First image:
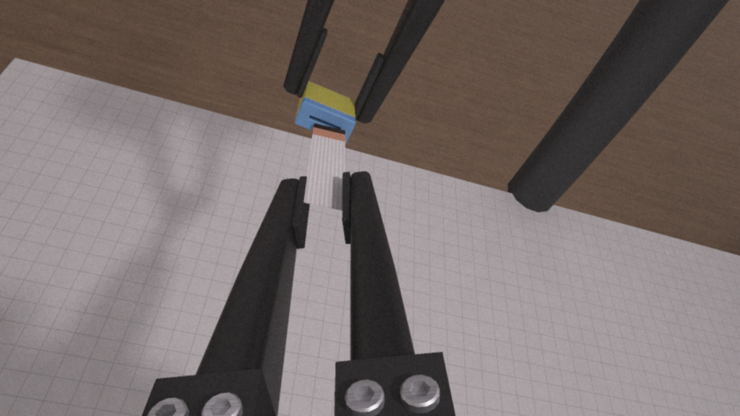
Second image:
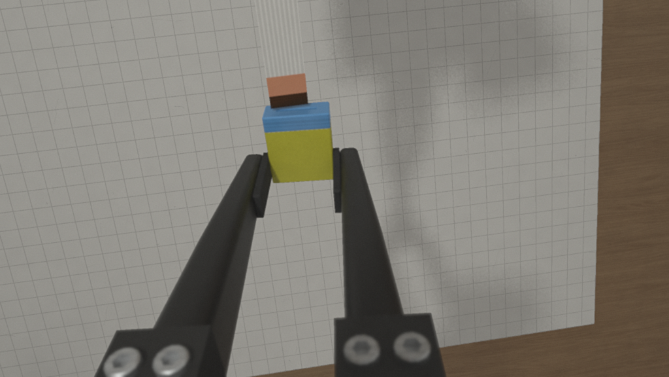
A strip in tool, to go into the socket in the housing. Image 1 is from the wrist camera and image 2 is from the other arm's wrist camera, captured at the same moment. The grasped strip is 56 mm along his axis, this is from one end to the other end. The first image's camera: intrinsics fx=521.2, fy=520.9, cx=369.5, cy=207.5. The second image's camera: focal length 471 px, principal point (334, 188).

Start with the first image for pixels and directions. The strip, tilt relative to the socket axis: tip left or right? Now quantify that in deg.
0°
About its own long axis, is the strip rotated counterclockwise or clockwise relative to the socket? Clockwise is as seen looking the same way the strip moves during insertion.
Counterclockwise
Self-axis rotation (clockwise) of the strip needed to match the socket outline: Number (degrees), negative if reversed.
+9
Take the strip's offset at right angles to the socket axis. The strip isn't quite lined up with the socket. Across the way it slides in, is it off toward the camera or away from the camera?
away
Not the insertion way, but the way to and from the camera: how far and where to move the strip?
1 mm closer to the camera
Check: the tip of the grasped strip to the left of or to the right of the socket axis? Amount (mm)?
Right, 2 mm
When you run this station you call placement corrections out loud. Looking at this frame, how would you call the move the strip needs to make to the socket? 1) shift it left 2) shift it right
1
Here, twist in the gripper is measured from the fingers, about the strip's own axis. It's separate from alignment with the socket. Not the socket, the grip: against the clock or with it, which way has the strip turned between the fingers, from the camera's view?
with
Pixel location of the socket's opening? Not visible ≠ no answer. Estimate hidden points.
(325, 123)
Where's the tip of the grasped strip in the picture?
(329, 127)
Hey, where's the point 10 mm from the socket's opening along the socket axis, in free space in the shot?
(324, 134)
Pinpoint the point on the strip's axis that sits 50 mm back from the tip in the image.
(324, 195)
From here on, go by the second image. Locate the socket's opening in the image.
(296, 109)
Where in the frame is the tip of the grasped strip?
(289, 106)
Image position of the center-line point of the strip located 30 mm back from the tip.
(276, 6)
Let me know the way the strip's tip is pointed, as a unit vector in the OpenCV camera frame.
[0.07, 0.83, 0.55]
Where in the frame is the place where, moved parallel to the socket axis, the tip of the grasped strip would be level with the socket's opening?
(290, 109)
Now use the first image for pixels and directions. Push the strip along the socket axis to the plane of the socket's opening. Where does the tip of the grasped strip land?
(329, 126)
